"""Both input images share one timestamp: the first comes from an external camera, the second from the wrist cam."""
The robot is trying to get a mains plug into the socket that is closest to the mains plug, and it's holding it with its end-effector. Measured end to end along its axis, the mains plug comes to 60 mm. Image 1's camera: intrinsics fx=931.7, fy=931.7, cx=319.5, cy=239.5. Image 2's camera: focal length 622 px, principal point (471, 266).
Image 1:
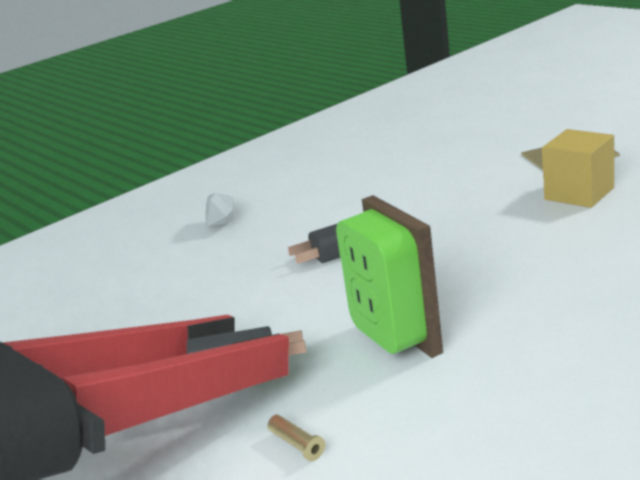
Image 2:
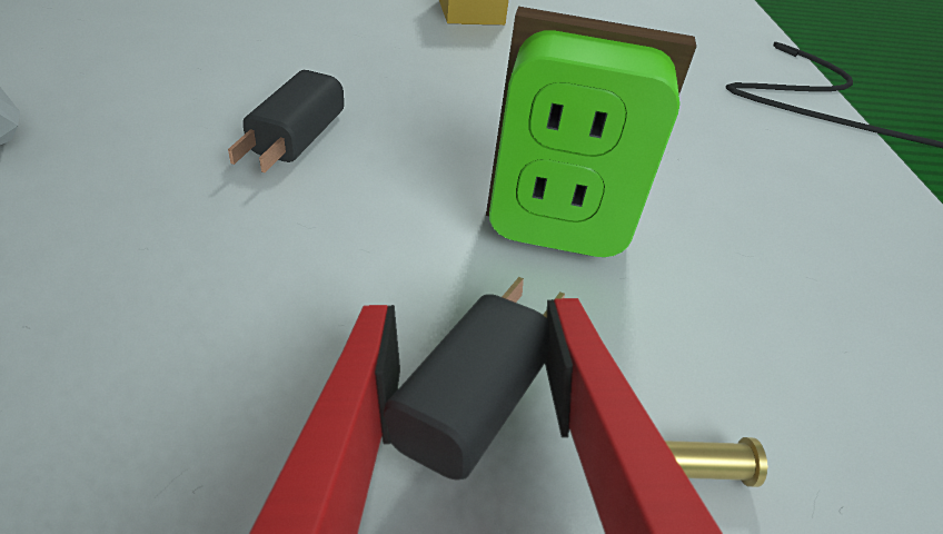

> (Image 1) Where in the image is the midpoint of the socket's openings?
(364, 300)
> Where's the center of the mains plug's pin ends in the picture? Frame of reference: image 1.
(304, 340)
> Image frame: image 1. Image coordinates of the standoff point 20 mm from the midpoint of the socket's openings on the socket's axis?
(332, 314)
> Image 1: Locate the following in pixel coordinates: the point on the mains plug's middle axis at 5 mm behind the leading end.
(294, 342)
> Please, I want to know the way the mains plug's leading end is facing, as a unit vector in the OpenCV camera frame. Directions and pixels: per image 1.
[0.98, -0.16, 0.09]
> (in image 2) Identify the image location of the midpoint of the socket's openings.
(559, 191)
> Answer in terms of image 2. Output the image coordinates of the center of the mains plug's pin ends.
(541, 292)
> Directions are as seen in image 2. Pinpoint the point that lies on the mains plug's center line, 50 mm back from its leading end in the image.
(446, 413)
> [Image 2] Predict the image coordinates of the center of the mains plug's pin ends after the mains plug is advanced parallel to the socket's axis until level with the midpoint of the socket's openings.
(552, 212)
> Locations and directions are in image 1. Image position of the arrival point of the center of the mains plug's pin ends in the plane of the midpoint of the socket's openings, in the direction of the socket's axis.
(366, 314)
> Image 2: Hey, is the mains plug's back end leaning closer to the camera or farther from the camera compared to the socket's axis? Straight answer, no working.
Closer
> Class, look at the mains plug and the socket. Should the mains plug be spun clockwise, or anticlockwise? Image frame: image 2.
clockwise
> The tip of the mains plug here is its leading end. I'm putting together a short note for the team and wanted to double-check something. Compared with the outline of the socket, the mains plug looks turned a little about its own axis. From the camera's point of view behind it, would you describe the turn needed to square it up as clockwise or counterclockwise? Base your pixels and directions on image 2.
Clockwise
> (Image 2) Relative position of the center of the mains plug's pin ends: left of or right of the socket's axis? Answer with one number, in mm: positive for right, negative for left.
-1.2
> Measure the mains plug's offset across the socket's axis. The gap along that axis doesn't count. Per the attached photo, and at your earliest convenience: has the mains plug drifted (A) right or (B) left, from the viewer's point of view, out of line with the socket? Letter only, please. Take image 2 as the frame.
B
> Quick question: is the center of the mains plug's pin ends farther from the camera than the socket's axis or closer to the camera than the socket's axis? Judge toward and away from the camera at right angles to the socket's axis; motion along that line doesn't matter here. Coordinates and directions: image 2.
Farther
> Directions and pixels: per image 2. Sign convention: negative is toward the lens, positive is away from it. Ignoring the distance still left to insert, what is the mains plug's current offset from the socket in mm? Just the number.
8.6
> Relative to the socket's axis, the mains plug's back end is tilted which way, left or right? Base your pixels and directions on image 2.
Left
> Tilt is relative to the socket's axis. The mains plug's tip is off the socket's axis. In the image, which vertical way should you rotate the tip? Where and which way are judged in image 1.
Up
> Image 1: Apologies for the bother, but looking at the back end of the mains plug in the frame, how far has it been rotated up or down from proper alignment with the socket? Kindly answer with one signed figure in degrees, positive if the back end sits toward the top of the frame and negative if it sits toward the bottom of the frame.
+13°
